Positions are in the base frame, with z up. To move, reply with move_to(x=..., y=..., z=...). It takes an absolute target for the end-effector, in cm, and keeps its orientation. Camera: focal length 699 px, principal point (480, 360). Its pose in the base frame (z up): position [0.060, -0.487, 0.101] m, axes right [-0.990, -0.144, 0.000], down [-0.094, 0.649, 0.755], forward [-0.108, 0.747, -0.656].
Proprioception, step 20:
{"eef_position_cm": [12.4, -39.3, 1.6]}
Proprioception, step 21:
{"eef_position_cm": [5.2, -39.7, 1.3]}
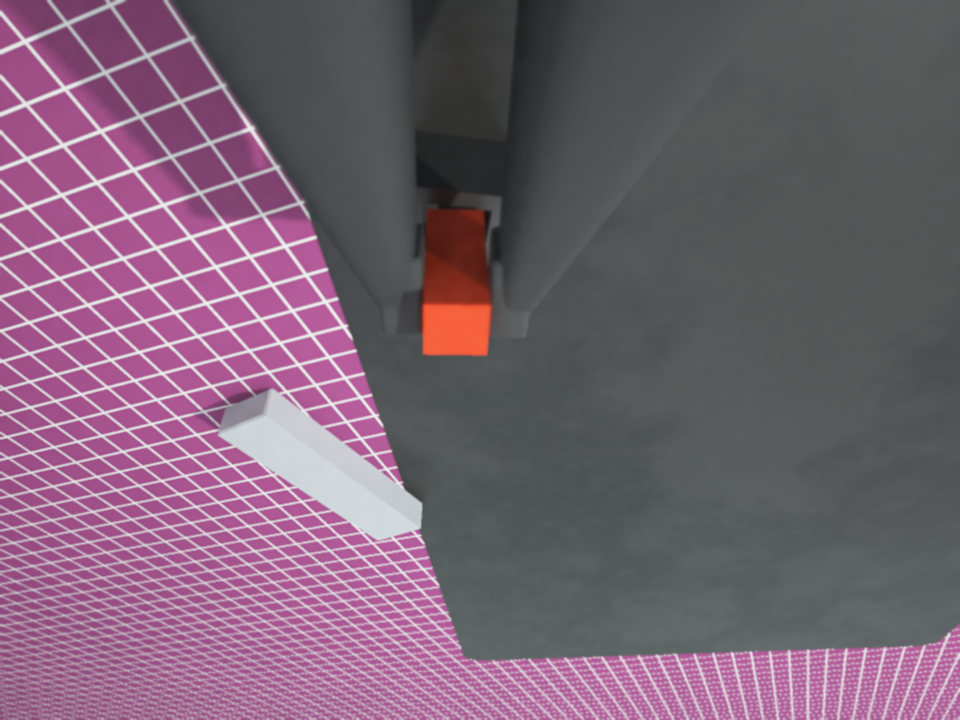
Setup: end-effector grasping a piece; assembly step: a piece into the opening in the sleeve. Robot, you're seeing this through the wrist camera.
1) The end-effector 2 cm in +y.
move_to(x=5.2, y=-37.7, z=1.3)

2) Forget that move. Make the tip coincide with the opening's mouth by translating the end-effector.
move_to(x=5.2, y=-39.5, z=1.1)

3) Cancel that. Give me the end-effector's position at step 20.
[12.4, -39.3, 1.6]
